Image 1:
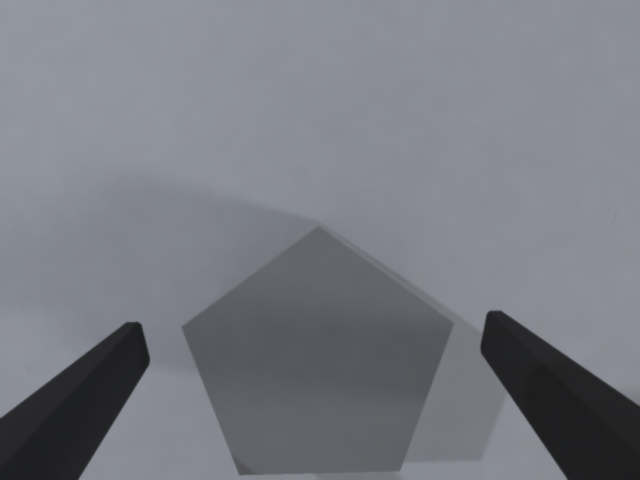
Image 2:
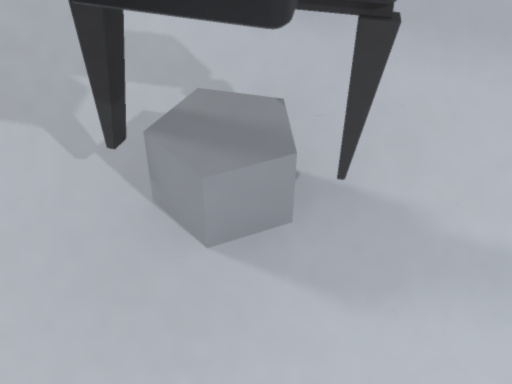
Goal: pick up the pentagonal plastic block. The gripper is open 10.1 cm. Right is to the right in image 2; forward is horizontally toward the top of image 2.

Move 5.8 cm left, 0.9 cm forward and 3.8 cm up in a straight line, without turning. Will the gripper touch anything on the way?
Yes.
